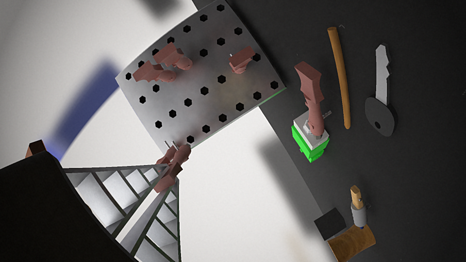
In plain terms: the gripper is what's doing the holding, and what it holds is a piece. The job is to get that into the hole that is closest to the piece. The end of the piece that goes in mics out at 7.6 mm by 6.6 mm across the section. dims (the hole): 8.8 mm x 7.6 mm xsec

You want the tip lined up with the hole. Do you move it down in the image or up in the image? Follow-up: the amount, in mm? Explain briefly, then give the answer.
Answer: Tip at [187, 146], hole at [190, 139]
Gap along the axis ≈ 11.6 mm
Pushed straight in, it lands at [190, 143]
Its miss has a component of 3.6 px down in the image
Scale that way ≈ 0.96 px/mm
Offset = 3.6 / 0.96 = 3.8 mm
Answer: 3.8 mm up
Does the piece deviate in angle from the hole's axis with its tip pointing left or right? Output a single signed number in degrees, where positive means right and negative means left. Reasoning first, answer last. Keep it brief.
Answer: Tip at [187, 146]
50 mm back along its center line: [172, 170]
If it were straight, that would be at [170, 168]
The difference has a component of 1.3 px right
At about 1.34 px/mm, that's 1.3 / 1.34 = 1.0 mm
Its tail end leans asin(1.0 / 50) = 1° that way, so its tip points left
Answer: -1
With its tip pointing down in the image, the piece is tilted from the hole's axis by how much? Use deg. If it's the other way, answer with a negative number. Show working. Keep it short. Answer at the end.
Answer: Tip at [187, 146]
50 mm back along its center line: [172, 170]
If it were straight, that would be at [170, 168]
The difference has a component of 1.7 px down in the image
At about 1.32 px/mm, that's 1.7 / 1.32 = 1.3 mm
Its tail end leans asin(1.3 / 50) = 1° that way, so its tip points up in the image
Answer: -1
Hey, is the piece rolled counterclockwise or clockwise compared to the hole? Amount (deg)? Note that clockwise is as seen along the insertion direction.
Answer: Unclear from this view: somewhere between 9 deg clockwise and 24 deg counterclockwise. I'd look again from closer, or from another side.
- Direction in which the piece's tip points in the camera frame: [-0.01, -0.25, 0.97]
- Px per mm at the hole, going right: 1.0
